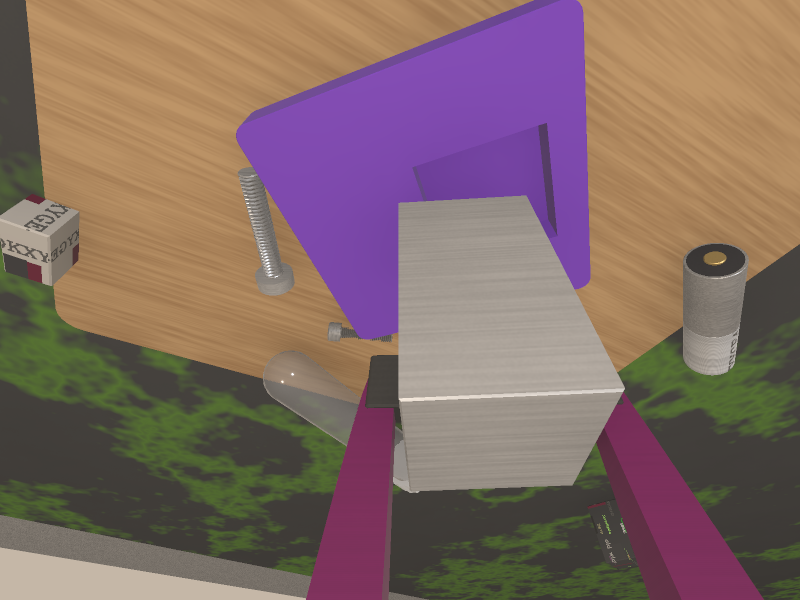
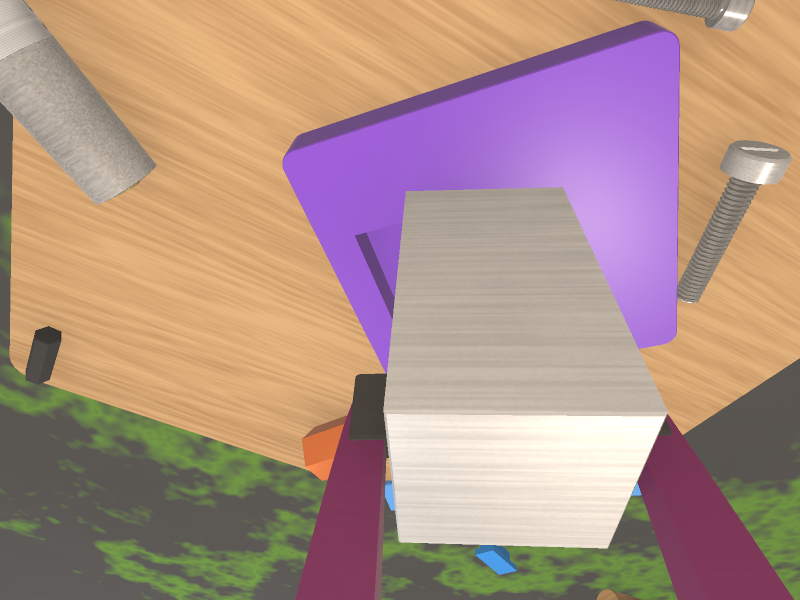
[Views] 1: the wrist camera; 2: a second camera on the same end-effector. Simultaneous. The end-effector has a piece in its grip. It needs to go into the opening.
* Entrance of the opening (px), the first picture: (489, 204)
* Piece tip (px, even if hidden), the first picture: (459, 250)
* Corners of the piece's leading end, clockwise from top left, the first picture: (400, 203), (524, 196), (509, 290), (406, 295)
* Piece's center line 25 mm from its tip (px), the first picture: (469, 297)
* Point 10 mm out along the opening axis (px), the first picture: (494, 218)
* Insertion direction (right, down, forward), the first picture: [-0.01, -0.67, 0.74]
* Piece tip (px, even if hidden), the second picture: (479, 253)
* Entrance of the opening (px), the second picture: (441, 274)
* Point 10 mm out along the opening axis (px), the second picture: (441, 293)
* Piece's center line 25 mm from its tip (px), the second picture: (486, 308)
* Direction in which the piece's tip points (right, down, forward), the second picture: [0.05, -0.62, 0.78]
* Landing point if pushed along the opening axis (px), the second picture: (477, 238)
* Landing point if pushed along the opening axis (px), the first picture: (457, 237)
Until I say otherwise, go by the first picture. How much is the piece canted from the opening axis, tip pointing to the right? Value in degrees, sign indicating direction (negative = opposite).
0
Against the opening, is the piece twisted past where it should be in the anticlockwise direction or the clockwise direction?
clockwise
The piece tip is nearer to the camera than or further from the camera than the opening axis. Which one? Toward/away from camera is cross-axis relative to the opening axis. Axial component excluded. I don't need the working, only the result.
Further
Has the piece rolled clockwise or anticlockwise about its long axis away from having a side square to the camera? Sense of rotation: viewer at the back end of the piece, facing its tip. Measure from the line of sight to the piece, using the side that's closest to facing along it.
Clockwise
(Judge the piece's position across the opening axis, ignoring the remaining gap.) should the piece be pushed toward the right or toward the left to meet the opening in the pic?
toward the right
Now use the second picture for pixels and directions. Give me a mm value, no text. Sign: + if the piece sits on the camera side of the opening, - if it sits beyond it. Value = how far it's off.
12
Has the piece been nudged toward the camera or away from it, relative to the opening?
Toward it
